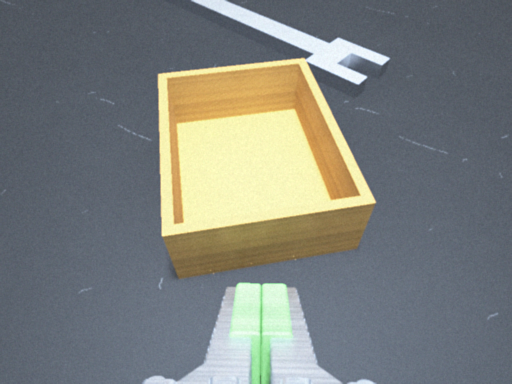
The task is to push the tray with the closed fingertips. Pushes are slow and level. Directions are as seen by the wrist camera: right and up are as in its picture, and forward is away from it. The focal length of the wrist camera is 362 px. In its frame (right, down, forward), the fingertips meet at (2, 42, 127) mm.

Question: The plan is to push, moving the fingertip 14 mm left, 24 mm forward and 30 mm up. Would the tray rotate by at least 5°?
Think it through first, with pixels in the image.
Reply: The push goes from (261, 312) to (227, 222).
In the image, it goes mostly up.
The center of mass is at (249, 161).
The push's line passes left of the center of mass.
Pushing up, left of the center of mass, turns it clockwise.
Answer: Yes
